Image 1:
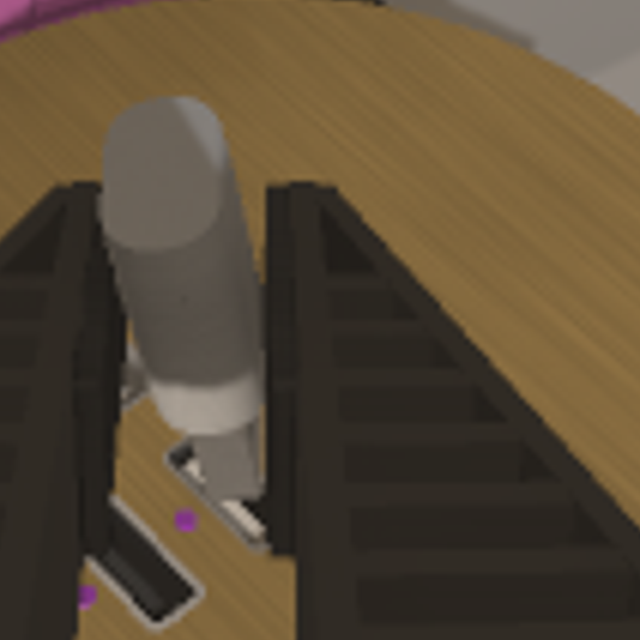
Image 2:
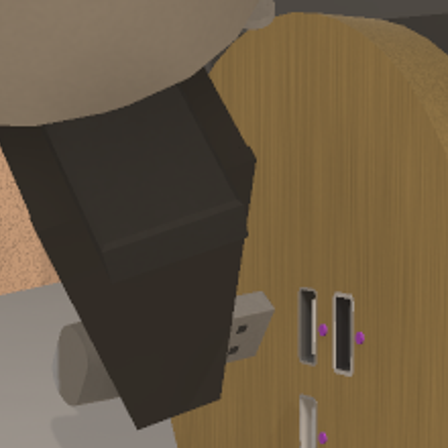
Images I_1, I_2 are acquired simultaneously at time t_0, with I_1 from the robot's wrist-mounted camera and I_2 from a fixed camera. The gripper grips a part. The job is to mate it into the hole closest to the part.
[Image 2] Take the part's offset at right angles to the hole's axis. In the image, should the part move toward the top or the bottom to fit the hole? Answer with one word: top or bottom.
bottom

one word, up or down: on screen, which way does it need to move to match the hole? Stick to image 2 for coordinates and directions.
down

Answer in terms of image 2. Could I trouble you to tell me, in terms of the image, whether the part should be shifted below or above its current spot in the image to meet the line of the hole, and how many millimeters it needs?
Below, 1.0 mm

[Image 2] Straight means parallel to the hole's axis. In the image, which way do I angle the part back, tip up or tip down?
Tip down

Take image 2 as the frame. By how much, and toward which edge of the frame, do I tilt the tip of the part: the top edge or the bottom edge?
8° toward the bottom edge

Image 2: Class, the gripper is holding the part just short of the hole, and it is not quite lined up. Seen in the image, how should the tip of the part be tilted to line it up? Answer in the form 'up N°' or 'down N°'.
down 8°

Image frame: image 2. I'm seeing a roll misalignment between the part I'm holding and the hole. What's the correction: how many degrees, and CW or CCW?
41° CCW

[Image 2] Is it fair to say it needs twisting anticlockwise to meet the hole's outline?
Yes

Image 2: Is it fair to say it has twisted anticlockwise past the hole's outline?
No

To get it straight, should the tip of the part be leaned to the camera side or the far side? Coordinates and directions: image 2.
Lean it 4° to the camera side.

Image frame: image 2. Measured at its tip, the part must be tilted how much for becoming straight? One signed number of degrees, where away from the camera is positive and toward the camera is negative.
-4°

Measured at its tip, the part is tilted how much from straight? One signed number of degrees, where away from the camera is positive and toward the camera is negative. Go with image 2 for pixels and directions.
+4°
